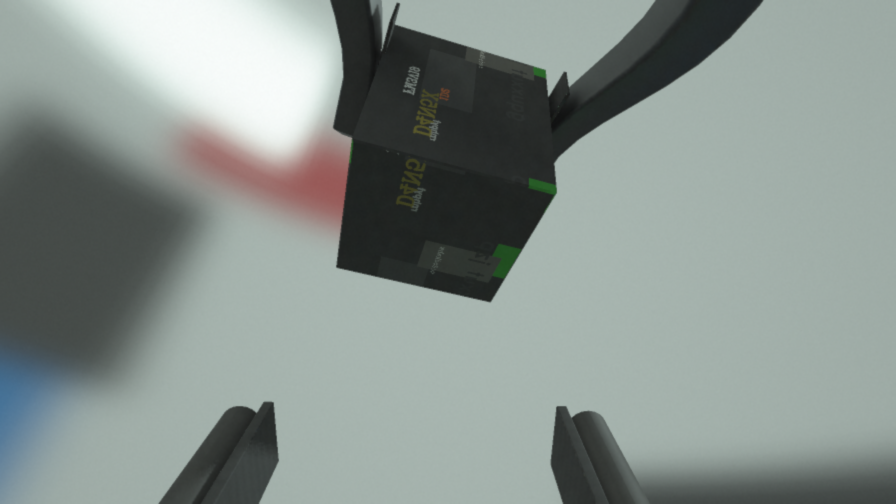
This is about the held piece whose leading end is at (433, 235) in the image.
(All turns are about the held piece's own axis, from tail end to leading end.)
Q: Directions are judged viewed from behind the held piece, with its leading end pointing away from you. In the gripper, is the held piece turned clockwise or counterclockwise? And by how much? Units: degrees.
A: clockwise, 5°
